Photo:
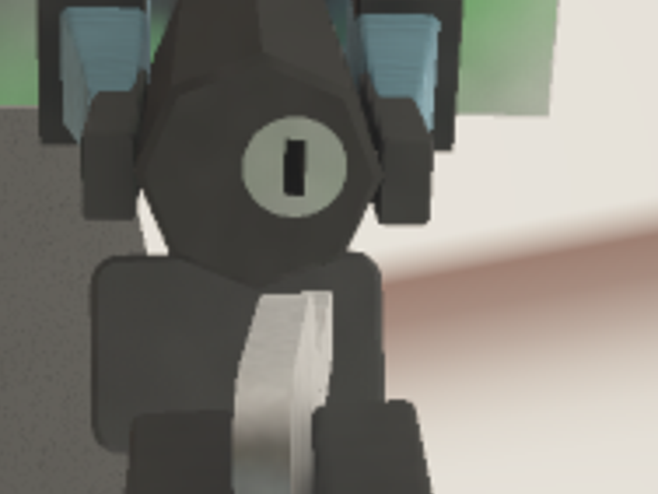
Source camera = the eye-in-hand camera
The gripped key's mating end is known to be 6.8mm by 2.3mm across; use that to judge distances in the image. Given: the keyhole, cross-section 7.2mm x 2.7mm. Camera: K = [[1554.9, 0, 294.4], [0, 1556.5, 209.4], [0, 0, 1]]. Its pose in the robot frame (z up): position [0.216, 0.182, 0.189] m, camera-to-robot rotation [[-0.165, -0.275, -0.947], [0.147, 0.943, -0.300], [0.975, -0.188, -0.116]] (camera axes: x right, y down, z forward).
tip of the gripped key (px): [319, 307]
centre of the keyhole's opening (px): [294, 167]
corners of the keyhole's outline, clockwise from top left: [284, 139], [306, 139], [304, 195], [282, 195]
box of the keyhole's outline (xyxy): [282, 139, 306, 195]
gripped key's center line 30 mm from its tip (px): [292, 454]
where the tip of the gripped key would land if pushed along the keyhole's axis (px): [291, 124]
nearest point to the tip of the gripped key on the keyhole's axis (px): [324, 365]
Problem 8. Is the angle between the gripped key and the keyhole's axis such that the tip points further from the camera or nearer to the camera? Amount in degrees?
further, 4°
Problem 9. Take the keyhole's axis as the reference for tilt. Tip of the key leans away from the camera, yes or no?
Yes
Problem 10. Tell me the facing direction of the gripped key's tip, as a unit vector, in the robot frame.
[-0.84, -0.54, 0.02]
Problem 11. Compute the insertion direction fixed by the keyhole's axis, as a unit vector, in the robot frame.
[-0.79, -0.60, -0.09]
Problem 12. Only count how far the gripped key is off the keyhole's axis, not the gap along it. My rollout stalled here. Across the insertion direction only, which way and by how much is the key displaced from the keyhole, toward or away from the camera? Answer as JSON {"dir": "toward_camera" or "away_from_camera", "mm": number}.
{"dir": "toward_camera", "mm": 6}
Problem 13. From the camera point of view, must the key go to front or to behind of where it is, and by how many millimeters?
To behind, 6 mm
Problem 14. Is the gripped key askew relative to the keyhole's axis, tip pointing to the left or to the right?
right
